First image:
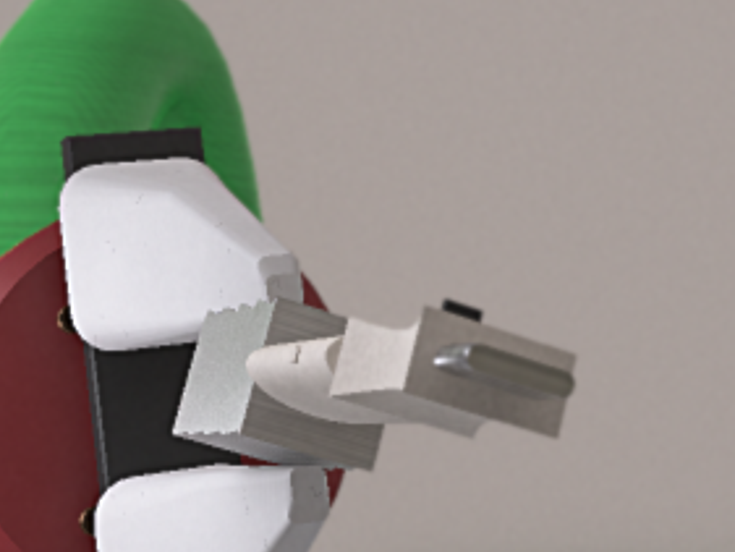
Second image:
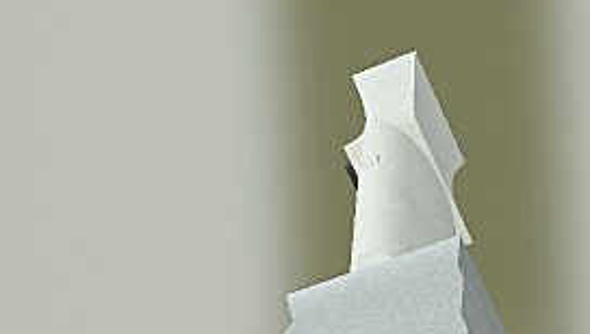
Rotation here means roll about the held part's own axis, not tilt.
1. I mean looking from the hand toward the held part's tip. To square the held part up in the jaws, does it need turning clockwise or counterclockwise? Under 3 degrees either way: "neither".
clockwise
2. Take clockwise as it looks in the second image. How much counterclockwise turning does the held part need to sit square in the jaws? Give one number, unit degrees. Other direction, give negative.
-23
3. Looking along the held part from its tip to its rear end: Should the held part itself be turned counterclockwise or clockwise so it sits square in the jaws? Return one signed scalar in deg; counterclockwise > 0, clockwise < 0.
23
